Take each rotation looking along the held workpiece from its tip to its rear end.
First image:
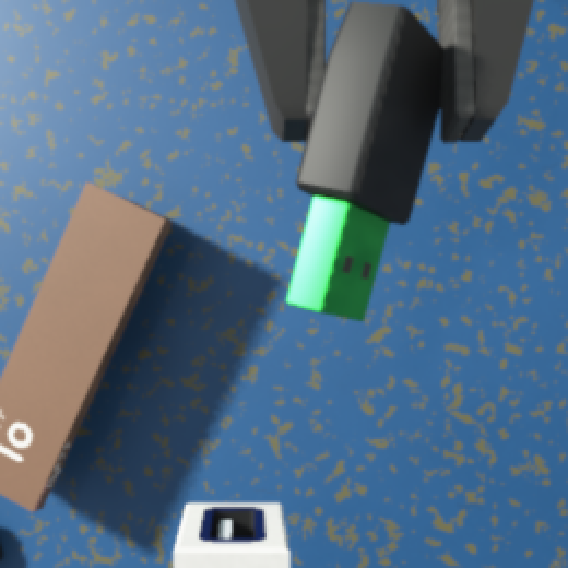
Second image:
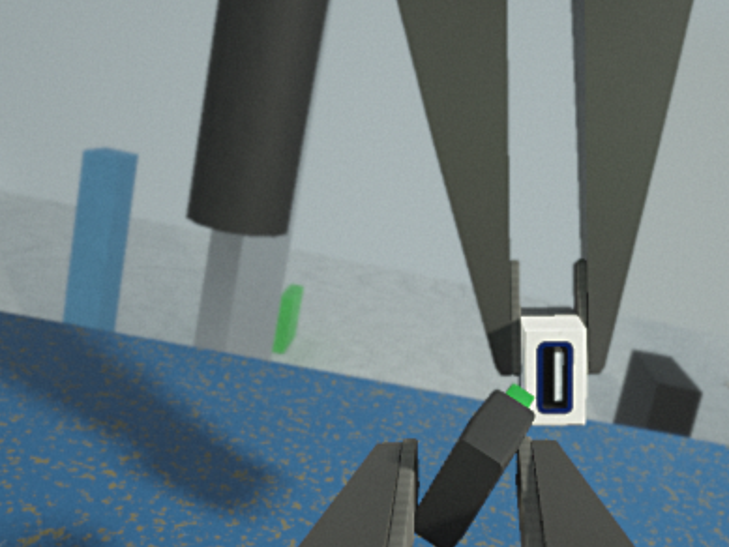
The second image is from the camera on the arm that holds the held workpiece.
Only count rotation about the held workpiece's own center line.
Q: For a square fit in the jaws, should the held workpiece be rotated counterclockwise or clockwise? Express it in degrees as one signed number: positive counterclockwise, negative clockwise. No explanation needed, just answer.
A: -30.5
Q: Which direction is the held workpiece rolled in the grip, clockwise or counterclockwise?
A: counterclockwise
